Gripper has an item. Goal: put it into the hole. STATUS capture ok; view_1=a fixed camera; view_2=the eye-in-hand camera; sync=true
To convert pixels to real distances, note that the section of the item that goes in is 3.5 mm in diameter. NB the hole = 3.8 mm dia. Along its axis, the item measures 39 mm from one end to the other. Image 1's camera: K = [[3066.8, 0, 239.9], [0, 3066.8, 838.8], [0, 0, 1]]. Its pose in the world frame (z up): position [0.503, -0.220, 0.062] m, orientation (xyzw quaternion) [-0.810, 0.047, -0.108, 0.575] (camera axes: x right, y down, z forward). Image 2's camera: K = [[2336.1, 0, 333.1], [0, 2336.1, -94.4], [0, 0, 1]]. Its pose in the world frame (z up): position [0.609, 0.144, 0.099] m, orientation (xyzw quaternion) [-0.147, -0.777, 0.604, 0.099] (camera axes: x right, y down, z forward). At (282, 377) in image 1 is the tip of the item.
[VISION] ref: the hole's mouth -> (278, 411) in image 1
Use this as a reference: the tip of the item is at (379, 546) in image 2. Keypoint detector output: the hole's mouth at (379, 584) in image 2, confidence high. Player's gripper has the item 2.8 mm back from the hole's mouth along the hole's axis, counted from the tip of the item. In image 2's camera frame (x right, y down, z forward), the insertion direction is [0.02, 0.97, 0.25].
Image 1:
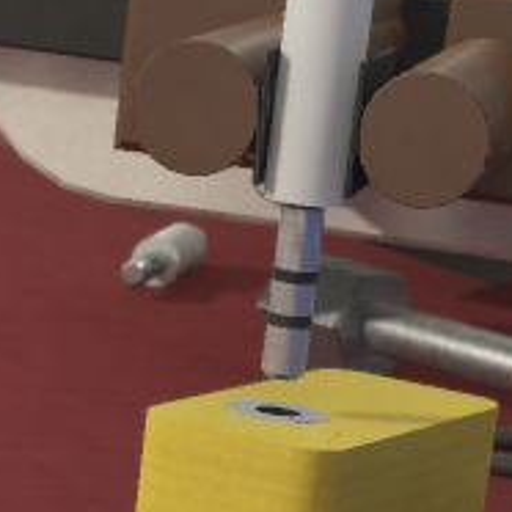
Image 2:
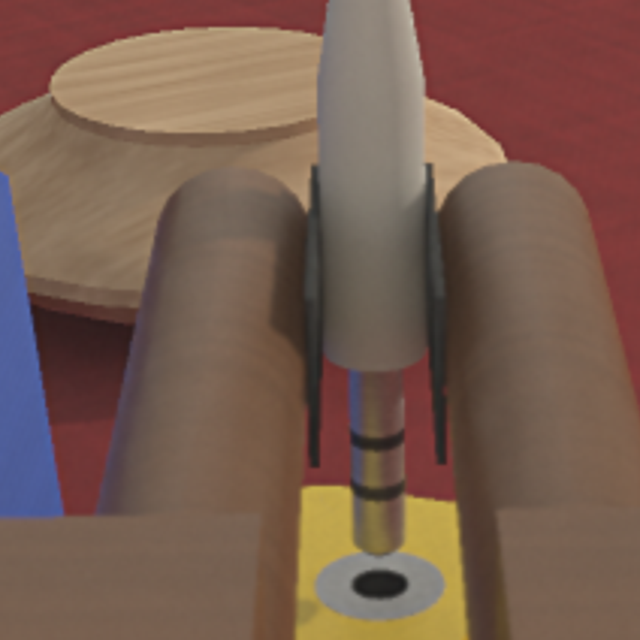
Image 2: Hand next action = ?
It's lined up and straight, so guide it straight in.
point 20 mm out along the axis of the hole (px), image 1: (310, 158)
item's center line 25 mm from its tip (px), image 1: (322, 57)
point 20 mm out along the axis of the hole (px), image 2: (374, 301)
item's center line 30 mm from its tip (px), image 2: (370, 110)
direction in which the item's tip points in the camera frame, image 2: [0.02, 0.97, 0.25]
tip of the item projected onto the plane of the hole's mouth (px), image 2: (380, 584)
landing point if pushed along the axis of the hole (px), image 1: (278, 411)
